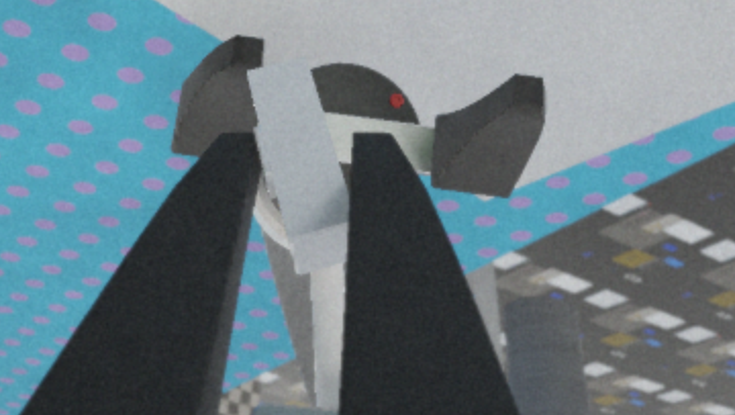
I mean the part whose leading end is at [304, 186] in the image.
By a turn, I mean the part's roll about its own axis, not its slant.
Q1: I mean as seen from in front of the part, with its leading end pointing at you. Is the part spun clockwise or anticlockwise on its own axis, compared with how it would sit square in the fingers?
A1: clockwise
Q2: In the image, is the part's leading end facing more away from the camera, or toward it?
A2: away
